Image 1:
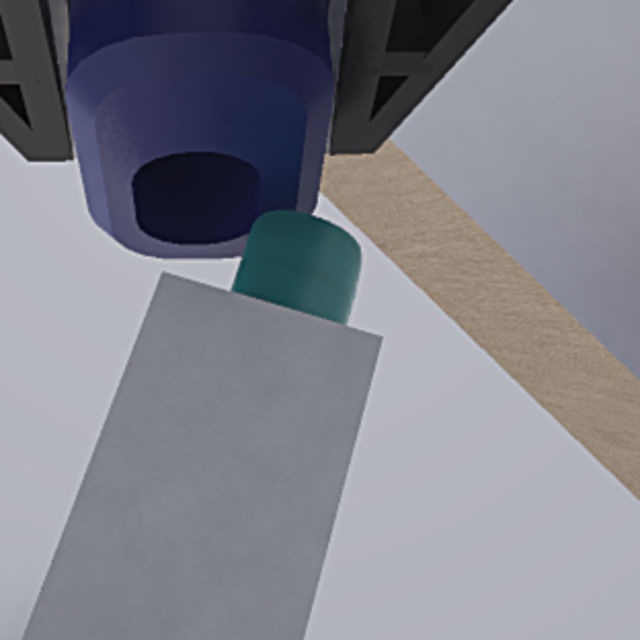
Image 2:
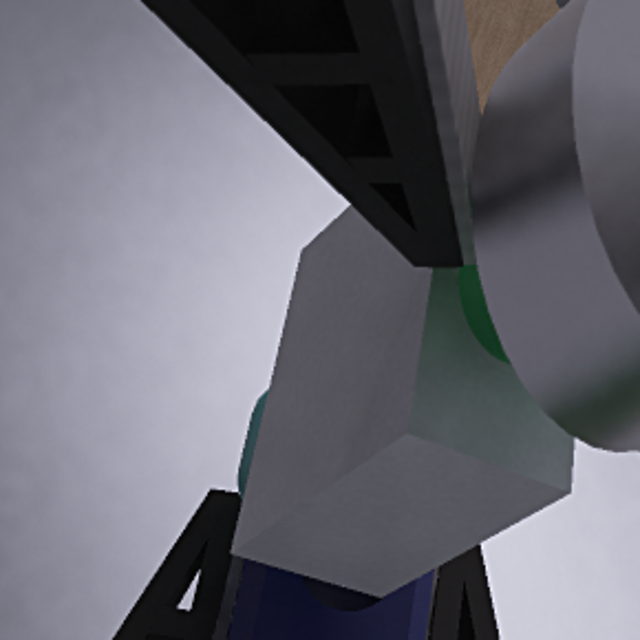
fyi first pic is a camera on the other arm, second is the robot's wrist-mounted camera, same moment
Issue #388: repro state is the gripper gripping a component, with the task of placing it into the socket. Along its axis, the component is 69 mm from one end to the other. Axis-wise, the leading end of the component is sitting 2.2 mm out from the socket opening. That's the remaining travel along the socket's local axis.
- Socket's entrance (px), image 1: (197, 201)
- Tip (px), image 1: (306, 256)
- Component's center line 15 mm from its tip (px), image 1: (254, 421)
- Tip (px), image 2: (283, 456)
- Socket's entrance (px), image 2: (354, 534)
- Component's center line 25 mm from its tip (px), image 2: (404, 366)
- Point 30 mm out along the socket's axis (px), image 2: (413, 401)
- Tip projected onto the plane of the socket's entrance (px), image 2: (280, 465)
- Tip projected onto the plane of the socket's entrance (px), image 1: (305, 232)
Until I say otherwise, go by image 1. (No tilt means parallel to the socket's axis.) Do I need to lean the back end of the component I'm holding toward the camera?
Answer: No.
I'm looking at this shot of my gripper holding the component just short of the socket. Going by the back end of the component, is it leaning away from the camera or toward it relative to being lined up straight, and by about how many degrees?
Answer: Toward the camera, 2°
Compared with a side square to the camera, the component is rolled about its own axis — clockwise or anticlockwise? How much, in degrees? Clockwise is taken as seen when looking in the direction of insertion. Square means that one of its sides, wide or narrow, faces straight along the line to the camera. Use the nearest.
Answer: 5° anticlockwise
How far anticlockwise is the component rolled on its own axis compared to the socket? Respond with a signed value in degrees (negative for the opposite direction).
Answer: 1
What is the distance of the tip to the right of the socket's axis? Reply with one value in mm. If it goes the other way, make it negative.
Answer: 9
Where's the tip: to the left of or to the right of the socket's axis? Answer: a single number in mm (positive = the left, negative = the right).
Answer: -9
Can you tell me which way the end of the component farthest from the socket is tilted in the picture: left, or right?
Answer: Left
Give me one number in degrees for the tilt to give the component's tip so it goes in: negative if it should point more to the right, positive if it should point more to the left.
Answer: +19°
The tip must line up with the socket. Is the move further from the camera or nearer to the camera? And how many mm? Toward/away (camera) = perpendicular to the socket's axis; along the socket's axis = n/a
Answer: 7 mm nearer
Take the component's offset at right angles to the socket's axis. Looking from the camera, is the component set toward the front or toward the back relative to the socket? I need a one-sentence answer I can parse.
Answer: It is set toward the back.
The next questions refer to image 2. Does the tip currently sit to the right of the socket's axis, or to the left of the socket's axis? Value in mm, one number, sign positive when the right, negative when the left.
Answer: -10
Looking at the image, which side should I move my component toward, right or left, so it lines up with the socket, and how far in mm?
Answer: Right, 10 mm
